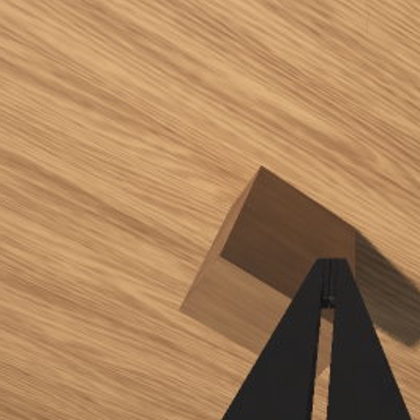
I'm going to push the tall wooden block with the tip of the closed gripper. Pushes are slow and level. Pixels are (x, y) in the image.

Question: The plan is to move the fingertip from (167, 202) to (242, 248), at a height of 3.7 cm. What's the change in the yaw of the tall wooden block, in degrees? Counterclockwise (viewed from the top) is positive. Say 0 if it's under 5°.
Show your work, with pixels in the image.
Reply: In the image, it goes mostly right.
The center of mass is at (282, 261). Projected to the push's height, it's at (285, 252).
The push's line passes below the center of mass.
Pushing right, below the center of mass, turns it counterclockwise.
Answer: 8
